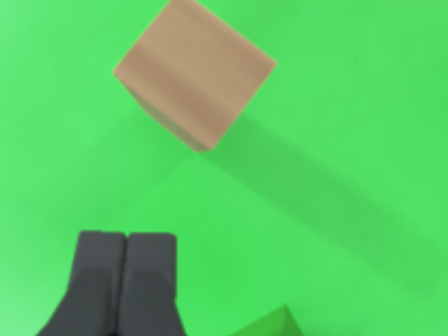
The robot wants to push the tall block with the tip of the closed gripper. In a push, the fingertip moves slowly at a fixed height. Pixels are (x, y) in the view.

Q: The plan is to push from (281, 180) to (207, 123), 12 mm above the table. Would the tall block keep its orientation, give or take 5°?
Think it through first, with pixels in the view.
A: In the view, it goes mostly left.
The center of mass is at (190, 97). Projected to the push's height, it's at (188, 109).
The push's line passes through the center of mass.
Pushing left, through the center of mass, slides it with almost no turn.
Answer: Yes
